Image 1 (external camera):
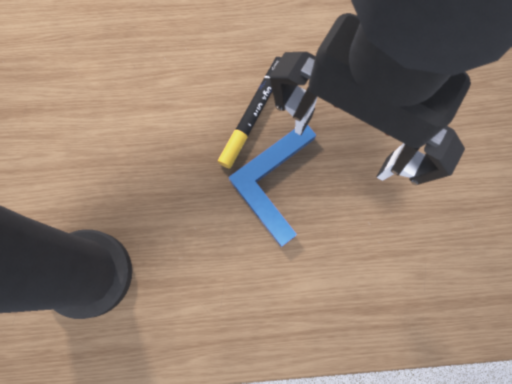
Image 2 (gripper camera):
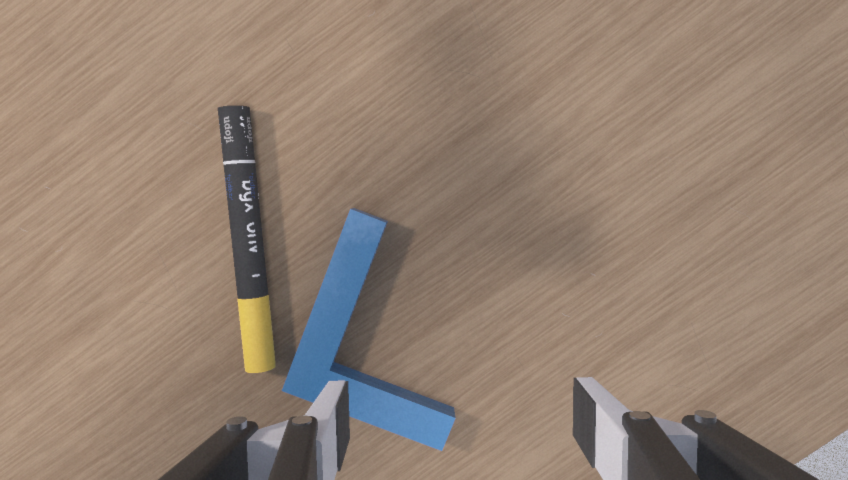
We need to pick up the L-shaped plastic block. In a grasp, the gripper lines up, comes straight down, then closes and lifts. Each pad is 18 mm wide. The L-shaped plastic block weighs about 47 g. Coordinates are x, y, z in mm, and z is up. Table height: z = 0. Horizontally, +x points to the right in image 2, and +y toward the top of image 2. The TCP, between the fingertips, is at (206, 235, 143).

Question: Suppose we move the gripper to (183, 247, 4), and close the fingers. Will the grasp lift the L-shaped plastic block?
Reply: No.

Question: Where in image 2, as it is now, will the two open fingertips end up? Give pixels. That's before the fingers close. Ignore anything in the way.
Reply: (342, 283) and (462, 282)

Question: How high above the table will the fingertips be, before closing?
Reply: 4 mm
